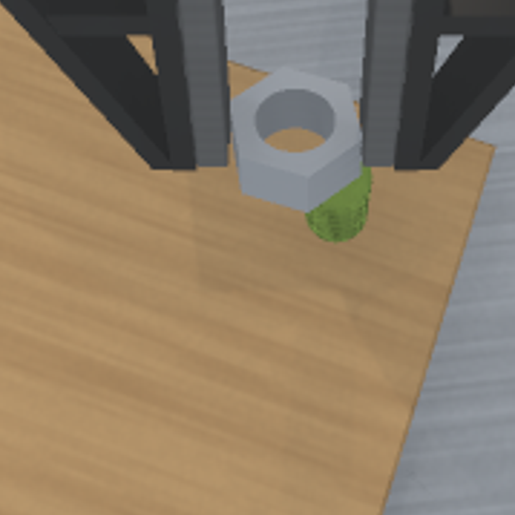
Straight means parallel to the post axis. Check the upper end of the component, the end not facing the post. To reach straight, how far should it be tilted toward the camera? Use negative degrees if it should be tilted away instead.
18°
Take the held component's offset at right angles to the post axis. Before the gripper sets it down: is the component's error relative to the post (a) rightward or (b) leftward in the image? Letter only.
b
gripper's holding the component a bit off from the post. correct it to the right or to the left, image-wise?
to the right
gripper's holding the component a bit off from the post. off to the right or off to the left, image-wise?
to the left
